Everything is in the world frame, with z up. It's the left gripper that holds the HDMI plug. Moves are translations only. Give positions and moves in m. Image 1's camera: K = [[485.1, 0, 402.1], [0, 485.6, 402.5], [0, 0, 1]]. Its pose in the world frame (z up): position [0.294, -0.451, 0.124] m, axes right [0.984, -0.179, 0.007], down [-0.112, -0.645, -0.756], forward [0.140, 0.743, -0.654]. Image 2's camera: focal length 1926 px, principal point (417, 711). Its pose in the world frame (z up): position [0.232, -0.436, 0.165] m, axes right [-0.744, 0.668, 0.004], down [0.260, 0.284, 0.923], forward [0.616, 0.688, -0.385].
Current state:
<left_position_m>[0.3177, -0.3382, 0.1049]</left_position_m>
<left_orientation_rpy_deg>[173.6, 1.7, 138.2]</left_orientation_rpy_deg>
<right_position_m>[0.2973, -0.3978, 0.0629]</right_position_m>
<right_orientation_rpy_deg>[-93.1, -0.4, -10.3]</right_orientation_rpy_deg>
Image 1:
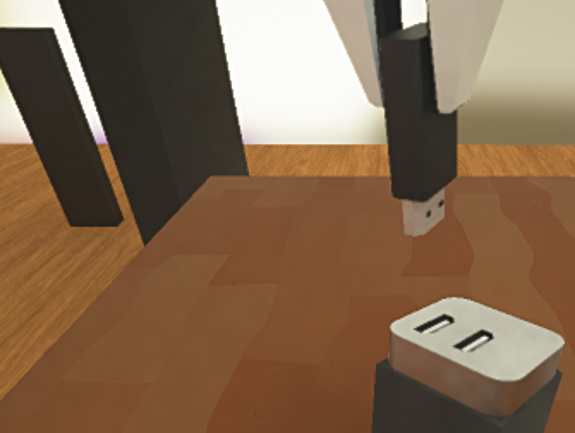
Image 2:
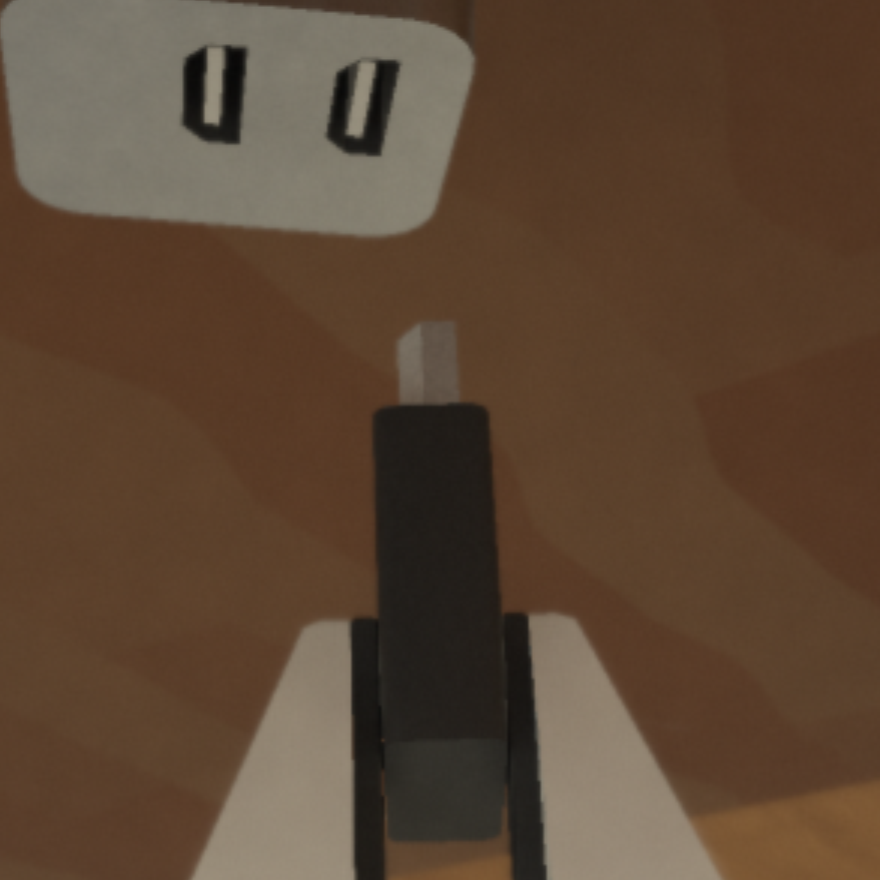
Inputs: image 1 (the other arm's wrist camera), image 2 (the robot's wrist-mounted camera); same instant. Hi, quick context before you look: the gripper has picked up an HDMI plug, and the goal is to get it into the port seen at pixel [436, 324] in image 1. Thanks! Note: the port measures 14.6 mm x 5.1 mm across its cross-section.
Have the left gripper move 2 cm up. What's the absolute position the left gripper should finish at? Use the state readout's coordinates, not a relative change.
[0.3177, -0.3382, 0.1249]
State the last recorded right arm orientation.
[-93.1, -0.4, -10.3]
